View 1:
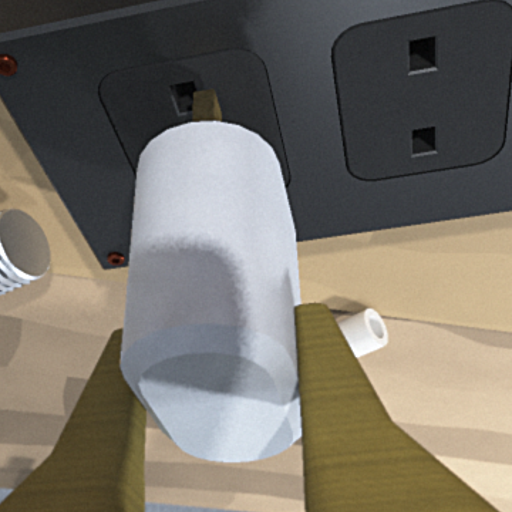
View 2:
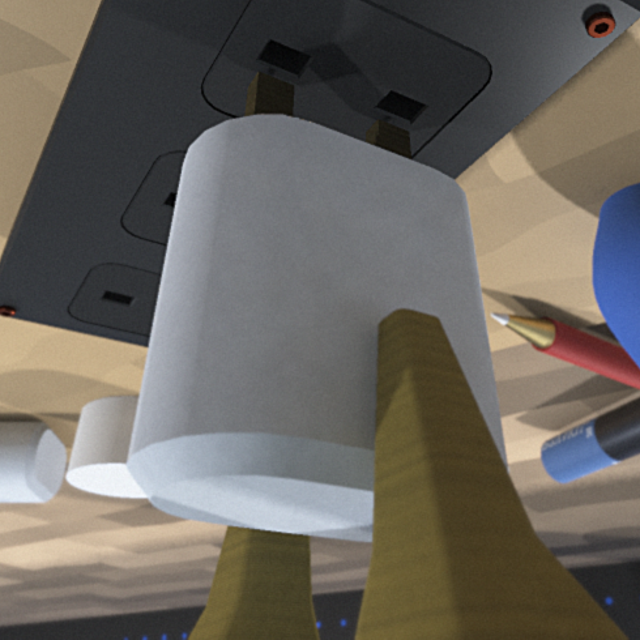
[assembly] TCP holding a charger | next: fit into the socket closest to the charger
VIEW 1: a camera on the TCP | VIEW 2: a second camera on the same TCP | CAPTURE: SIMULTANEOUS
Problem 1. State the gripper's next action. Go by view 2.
Move the charger 2 mm to the right and 4 mm nearer to the camera. Then guide it straight in.
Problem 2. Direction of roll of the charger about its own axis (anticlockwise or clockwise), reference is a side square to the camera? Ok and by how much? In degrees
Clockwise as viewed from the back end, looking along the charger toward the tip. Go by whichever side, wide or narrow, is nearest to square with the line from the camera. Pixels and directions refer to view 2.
Clockwise, 29.2 deg
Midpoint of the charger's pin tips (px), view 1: (220, 142)
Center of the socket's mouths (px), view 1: (200, 139)
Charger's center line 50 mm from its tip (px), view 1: (221, 355)
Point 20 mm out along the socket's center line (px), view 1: (199, 213)
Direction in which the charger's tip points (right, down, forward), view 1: [-0.01, -0.82, 0.58]
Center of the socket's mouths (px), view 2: (344, 84)
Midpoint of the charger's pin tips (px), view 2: (331, 107)
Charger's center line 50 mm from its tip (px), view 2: (329, 414)
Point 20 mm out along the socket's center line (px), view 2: (345, 181)
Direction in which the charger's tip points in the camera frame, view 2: [-0.01, -0.75, 0.66]
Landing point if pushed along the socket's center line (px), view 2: (331, 100)
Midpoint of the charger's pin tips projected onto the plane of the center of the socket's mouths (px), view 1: (220, 136)
